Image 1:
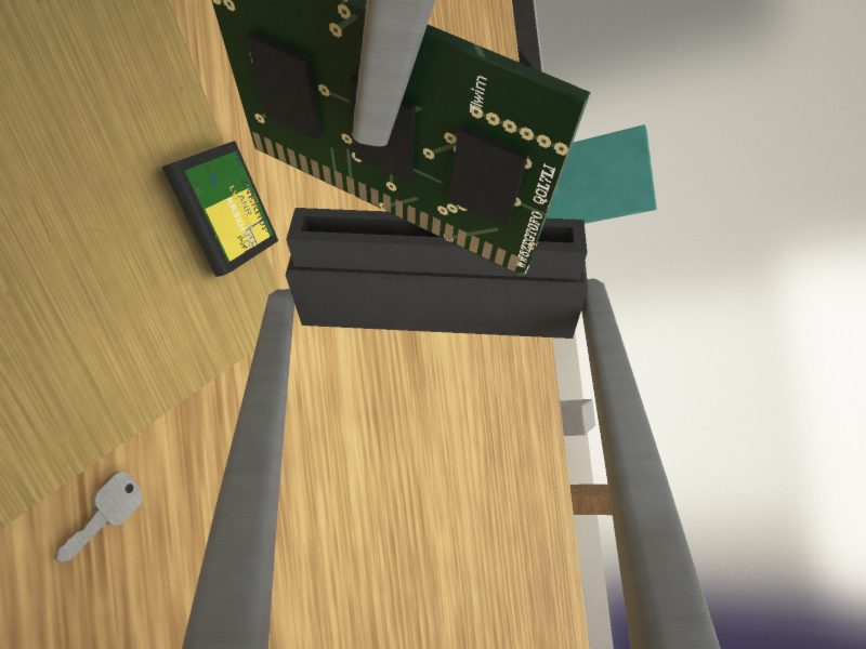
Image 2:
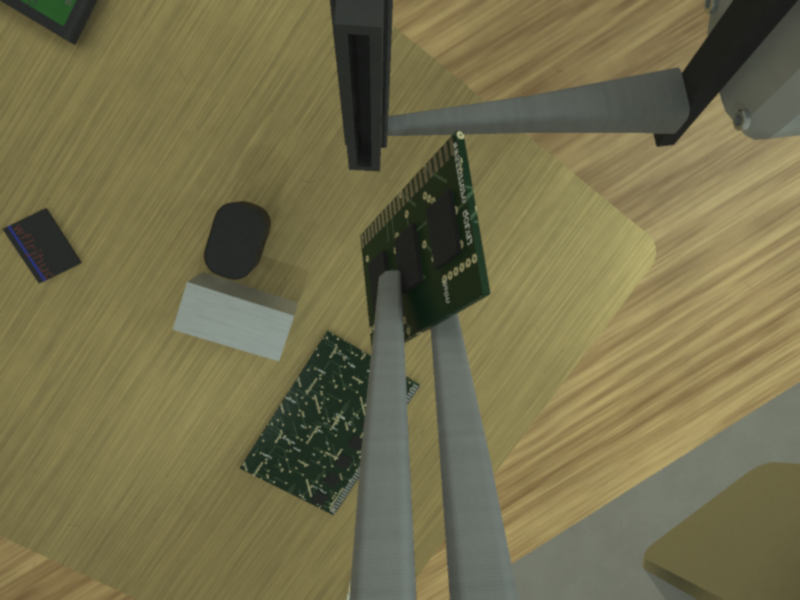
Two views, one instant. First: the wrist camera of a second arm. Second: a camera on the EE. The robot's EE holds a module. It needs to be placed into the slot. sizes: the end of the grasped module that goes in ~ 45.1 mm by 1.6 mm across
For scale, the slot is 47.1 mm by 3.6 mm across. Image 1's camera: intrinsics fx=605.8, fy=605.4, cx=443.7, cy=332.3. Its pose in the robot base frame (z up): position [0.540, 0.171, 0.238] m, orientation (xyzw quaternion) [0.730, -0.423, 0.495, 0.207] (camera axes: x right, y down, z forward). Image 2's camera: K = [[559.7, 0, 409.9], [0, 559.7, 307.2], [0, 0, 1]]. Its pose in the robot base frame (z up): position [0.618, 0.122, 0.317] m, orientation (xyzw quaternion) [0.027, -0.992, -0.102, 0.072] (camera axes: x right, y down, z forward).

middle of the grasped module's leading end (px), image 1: (386, 207)
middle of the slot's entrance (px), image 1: (436, 229)
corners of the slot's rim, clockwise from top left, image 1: (304, 216), (572, 227), (574, 242), (300, 231)
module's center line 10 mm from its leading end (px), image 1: (385, 159)
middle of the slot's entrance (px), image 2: (362, 113)
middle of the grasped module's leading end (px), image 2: (403, 190)
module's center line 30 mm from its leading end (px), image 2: (421, 325)
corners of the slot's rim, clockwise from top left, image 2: (347, 33), (369, 35), (371, 167), (356, 166)
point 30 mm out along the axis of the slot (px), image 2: (354, 251)
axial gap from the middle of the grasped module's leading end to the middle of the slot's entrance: 13.7 mm
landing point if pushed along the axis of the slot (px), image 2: (405, 133)
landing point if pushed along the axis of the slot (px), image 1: (393, 268)
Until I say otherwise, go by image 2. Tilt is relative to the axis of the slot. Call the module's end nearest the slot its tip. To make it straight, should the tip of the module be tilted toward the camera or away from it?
The tip should be tilted 4.5° toward the camera.
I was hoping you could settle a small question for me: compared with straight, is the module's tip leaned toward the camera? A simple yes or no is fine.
No
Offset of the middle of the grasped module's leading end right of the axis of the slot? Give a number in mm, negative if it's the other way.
9.5
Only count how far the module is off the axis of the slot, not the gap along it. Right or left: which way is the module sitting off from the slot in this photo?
right
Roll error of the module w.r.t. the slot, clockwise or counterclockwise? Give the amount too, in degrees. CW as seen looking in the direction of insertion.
clockwise, 24.2°
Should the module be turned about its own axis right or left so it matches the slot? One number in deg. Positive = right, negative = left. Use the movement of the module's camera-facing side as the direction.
-24.2
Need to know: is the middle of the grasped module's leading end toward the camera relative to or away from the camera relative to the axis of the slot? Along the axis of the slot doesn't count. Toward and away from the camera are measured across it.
away
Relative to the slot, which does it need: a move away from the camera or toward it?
toward
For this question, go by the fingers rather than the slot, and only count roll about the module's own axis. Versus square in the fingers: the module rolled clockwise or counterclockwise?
clockwise
